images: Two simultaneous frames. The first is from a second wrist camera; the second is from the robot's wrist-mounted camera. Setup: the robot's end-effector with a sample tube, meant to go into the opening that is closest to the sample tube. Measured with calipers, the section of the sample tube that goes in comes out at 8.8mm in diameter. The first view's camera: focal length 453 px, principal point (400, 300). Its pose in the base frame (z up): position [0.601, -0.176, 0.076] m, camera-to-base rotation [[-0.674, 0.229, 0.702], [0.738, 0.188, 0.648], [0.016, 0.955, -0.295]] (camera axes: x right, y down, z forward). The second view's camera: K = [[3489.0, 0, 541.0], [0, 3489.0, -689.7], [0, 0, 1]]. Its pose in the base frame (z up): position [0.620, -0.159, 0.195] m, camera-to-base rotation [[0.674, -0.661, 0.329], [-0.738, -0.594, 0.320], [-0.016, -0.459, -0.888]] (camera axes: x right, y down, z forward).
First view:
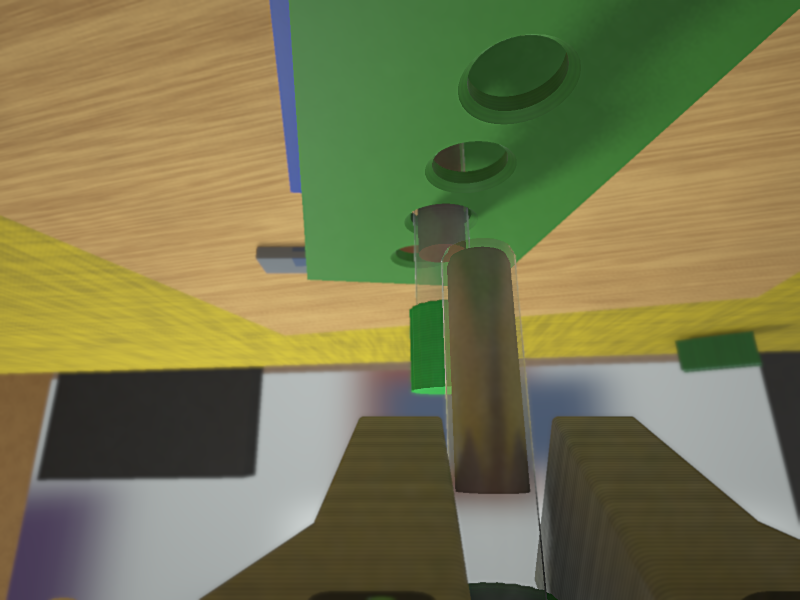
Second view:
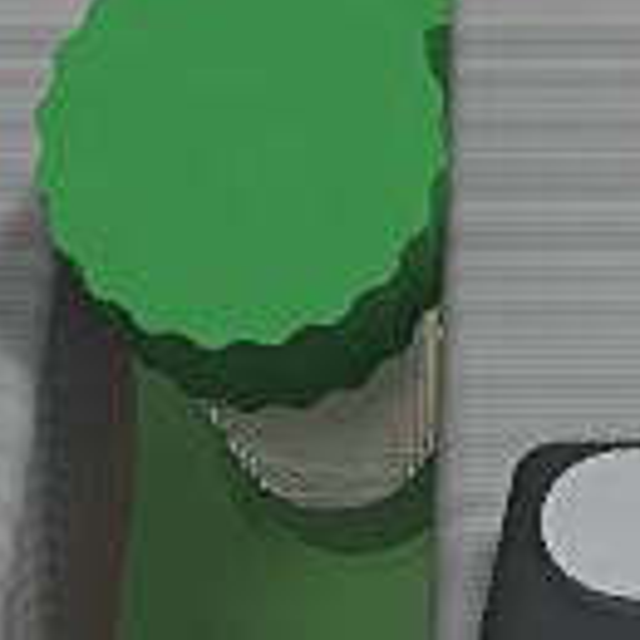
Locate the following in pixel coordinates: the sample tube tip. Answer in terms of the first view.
(477, 253)
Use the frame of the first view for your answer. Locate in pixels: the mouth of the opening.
(470, 169)
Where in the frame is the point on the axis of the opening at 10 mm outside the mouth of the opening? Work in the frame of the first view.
(475, 240)
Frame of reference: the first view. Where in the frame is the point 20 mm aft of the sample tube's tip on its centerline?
(488, 424)
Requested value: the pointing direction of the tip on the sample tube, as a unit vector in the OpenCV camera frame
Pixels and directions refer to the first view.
[0.00, -0.94, 0.33]
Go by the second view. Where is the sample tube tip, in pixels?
(336, 394)
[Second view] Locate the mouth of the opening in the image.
(356, 429)
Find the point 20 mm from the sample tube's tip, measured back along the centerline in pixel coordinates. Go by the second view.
(304, 309)
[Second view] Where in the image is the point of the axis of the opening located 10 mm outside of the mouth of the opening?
(340, 385)
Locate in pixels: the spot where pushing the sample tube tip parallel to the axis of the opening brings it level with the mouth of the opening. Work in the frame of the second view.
(355, 447)
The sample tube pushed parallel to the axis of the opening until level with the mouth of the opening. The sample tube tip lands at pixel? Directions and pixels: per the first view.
(471, 166)
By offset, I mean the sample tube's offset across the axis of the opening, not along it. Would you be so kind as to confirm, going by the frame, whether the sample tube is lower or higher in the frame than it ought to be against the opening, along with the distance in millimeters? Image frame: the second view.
Lower, 0.7 mm
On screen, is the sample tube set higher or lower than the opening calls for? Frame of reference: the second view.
lower
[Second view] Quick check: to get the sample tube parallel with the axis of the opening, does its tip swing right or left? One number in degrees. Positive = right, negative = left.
1
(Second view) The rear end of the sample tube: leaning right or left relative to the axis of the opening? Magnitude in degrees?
1° right
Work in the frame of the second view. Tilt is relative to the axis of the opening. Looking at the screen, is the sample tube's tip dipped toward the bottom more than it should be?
No
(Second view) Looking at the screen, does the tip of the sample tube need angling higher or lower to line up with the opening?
Lower
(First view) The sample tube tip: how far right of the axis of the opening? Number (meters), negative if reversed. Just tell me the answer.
0.0002
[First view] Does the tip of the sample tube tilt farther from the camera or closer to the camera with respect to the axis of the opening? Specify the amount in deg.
2° farther
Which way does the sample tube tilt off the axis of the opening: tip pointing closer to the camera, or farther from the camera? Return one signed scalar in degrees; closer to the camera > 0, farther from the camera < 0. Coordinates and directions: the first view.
-2
